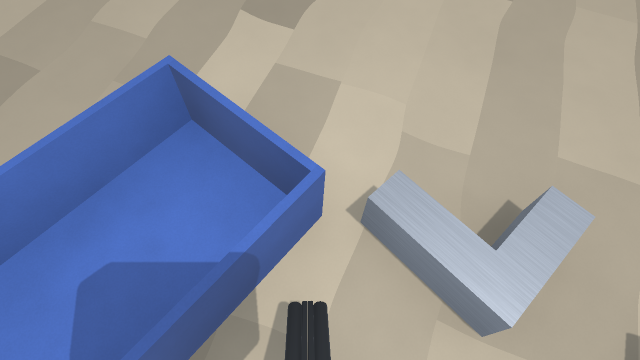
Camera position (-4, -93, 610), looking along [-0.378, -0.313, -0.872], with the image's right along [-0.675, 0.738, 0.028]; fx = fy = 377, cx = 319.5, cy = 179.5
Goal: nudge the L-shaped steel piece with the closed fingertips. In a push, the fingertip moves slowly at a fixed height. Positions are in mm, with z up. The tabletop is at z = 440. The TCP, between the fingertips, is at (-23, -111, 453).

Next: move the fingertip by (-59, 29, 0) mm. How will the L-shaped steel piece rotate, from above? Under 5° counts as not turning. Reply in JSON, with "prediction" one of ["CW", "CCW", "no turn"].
{"prediction": "no turn"}

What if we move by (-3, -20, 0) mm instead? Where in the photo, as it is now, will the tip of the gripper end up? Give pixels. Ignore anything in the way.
(278, 276)

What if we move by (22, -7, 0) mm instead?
(254, 346)

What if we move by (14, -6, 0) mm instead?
(270, 333)

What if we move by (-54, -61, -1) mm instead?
(292, 149)

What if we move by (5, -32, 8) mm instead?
(240, 266)

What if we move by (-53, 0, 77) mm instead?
(441, 118)
